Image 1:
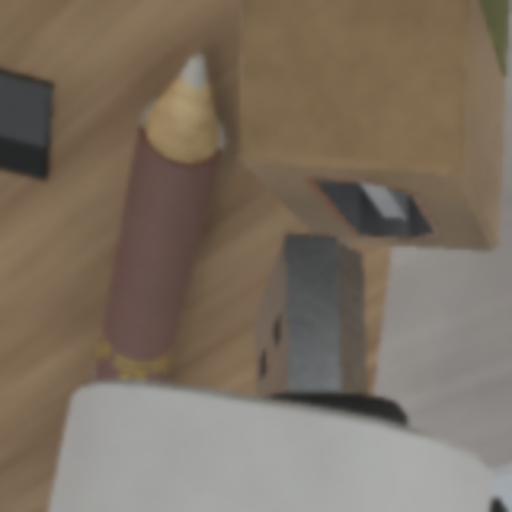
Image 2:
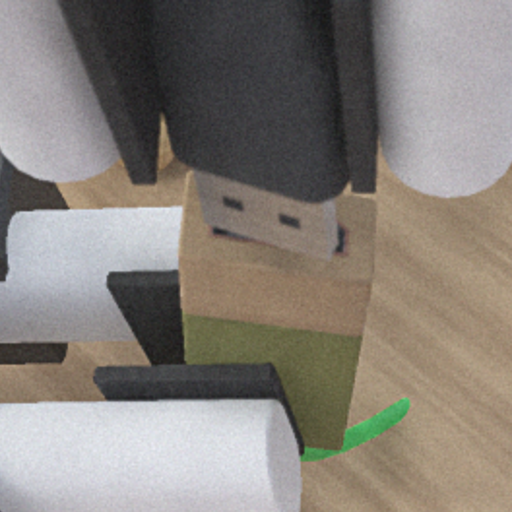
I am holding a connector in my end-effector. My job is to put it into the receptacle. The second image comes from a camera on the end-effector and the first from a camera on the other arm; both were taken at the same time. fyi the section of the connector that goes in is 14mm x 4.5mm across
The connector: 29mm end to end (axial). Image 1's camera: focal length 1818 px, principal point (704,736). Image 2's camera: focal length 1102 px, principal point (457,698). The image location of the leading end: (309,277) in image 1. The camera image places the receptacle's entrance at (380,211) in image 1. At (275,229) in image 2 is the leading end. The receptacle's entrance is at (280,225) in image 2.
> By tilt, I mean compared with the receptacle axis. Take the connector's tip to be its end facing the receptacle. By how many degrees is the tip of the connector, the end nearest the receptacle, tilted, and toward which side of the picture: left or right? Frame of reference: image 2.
9° to the right
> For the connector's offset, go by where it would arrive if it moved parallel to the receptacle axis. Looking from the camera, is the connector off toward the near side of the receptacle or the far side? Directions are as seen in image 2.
Near side
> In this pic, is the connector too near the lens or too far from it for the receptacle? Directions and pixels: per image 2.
Too near
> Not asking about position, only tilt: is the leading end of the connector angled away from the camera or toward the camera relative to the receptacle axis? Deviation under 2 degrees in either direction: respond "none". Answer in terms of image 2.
toward
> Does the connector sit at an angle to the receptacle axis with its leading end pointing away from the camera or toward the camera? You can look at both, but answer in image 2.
toward
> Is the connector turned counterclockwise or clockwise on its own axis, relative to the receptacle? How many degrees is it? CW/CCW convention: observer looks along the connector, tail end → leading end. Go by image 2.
clockwise, 19 degrees
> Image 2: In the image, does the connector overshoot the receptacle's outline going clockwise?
Yes.
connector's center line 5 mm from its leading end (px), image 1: (311,363)
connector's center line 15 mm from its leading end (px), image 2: (256,104)
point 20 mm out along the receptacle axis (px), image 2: (288,78)
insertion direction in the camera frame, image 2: [-0.19, 0.28, 0.94]
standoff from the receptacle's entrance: 0.40 cm
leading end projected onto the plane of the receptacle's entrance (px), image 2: (273,254)
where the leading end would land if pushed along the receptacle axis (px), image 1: (311,205)
